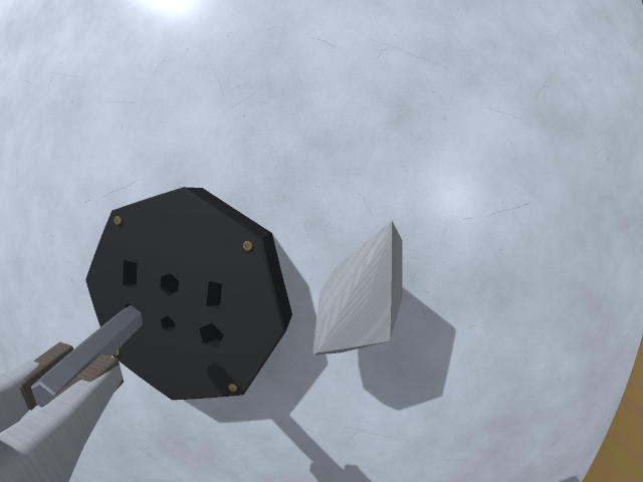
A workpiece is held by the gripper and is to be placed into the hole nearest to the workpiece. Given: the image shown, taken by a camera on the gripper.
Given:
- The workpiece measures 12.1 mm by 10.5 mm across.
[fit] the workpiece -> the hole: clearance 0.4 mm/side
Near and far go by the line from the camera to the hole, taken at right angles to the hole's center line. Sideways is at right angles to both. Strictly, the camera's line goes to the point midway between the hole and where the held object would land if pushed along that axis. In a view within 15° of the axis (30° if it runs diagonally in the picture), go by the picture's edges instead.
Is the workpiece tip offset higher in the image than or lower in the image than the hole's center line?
lower
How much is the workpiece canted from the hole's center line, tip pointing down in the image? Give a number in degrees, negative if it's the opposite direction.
-5
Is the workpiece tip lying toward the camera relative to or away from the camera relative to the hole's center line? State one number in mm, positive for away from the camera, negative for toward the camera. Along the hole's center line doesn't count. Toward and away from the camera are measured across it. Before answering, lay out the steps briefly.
Tip at [132, 317], hole at [169, 284]
Gap along the axis ≈ 34.0 mm
Pushed straight in, it lands at [165, 297]
Its miss has a component of 9.9 px away from the camera
Scale that way ≈ 1.48 px/mm
Offset = 9.9 / 1.48 = 6.7 mm
Answer: 6.7
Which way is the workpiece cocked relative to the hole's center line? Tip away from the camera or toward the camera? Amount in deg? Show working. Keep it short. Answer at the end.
If it were straight, the workpiece would be seen about 40° from end-on
It's seen about 34° from end-on
Its tail end leans 40 - 34 = 6° toward the camera, so its tip points away from the camera
Answer: away, 6°
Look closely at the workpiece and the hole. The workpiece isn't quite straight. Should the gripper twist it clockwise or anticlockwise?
clockwise
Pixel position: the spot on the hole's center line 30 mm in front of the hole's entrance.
[141, 300]
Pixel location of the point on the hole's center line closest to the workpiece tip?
[136, 302]
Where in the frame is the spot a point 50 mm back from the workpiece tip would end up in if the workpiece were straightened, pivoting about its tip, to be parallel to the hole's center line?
[62, 360]
